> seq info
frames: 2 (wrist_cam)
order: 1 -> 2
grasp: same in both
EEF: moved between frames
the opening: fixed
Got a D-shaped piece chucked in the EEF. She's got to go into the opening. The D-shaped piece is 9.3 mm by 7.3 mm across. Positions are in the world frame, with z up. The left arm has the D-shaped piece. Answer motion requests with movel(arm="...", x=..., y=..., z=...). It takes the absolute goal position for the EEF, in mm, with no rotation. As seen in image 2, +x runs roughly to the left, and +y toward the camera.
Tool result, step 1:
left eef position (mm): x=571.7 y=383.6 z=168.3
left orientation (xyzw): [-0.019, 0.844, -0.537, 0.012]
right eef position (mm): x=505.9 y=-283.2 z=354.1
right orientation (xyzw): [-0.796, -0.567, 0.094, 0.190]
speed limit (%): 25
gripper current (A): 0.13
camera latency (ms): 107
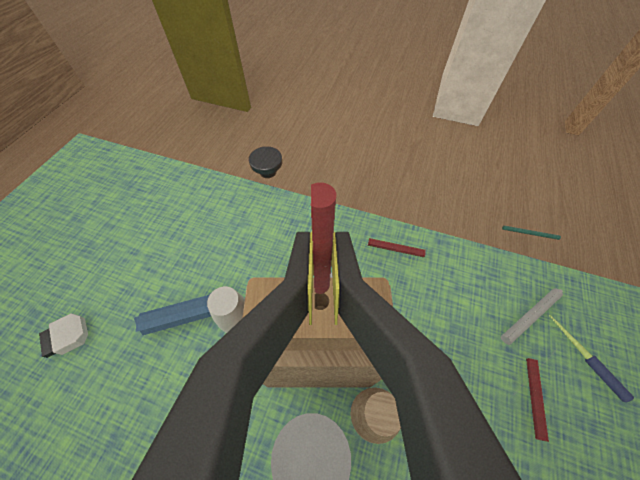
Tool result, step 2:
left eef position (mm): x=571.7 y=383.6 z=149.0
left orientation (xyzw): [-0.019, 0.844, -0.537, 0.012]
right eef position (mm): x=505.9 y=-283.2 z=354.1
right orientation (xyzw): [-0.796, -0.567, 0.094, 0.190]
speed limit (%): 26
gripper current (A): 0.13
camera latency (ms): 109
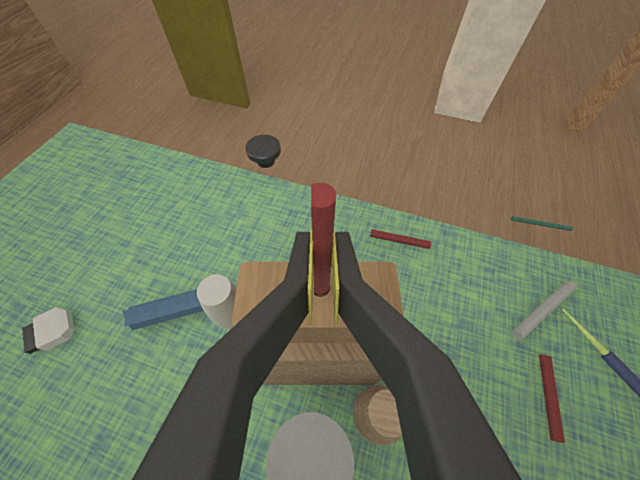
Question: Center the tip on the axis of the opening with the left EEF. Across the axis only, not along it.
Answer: movel(arm="left", x=571.7, y=383.9, z=149.0)
